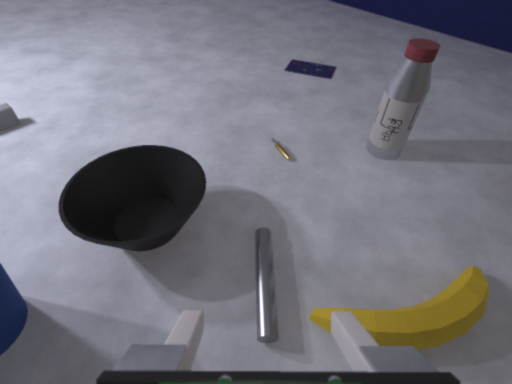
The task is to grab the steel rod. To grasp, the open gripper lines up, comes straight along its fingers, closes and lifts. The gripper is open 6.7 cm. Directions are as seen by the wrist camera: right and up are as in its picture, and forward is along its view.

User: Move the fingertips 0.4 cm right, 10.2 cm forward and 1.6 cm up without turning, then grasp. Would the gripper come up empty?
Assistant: Yes

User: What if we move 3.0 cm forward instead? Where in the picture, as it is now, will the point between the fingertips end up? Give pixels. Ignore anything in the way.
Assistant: [265, 302]

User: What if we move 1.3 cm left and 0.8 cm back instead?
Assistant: [243, 329]
